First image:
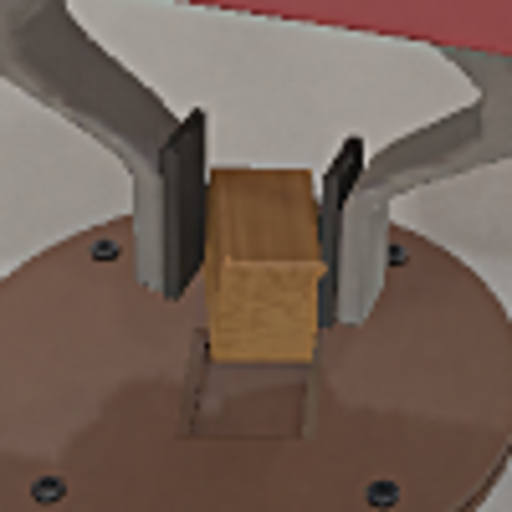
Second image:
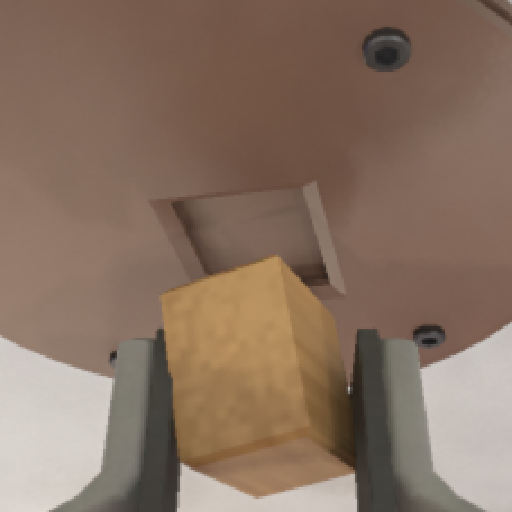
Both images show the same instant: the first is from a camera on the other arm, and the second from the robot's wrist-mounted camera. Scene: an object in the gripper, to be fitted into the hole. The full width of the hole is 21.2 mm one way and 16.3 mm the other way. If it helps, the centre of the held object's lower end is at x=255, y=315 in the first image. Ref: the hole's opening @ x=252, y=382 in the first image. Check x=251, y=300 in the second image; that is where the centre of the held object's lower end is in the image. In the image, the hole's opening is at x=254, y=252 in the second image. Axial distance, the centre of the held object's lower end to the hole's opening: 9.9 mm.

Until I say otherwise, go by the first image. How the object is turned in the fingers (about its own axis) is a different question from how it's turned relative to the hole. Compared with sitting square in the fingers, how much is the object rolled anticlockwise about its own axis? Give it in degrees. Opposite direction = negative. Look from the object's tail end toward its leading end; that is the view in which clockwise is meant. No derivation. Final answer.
22
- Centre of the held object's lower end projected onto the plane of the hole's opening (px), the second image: x=254, y=234
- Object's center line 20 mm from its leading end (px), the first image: x=267, y=218
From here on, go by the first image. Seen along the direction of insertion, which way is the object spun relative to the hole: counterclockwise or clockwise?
It's spun counterclockwise.
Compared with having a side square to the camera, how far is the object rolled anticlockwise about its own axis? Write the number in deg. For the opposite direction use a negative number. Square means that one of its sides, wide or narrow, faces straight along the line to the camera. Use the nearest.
11
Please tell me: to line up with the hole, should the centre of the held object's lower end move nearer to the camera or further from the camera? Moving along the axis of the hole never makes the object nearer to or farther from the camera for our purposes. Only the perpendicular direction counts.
Nearer
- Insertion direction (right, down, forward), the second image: [0.03, -0.83, 0.56]
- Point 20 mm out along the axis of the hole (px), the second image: x=247, y=391
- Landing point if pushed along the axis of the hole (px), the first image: x=259, y=366
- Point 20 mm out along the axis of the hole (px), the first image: x=242, y=275
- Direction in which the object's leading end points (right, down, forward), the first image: [-0.18, 0.58, 0.79]
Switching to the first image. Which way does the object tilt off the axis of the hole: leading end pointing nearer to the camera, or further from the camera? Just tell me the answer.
Further
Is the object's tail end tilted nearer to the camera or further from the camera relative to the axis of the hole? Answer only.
Nearer
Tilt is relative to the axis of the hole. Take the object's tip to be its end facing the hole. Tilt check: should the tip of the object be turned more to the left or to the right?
right
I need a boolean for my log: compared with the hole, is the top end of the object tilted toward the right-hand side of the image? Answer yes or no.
yes
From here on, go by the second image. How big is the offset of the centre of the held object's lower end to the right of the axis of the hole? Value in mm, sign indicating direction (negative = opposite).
-0.2
